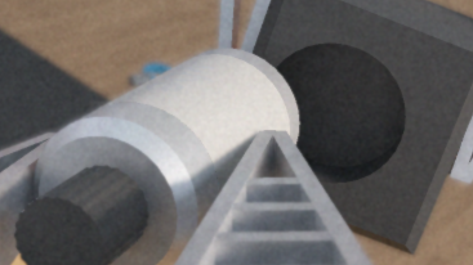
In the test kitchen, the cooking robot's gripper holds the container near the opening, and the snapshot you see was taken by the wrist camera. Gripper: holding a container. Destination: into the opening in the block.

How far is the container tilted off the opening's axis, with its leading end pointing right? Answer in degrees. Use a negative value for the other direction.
8.8
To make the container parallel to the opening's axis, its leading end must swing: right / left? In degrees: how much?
8.8 degrees left
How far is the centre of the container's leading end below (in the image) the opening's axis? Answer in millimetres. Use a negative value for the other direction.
-0.8
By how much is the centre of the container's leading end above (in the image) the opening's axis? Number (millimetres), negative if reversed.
0.8
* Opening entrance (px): [332, 114]
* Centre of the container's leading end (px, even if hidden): [236, 113]
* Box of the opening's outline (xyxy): [260, 43, 405, 183]
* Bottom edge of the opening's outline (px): [334, 183]
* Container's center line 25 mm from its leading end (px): [173, 159]
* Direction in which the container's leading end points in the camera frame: [0.22, -0.25, 0.94]
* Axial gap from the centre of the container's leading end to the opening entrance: 3.6 mm
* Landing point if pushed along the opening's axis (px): [240, 108]
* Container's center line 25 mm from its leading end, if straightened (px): [197, 161]
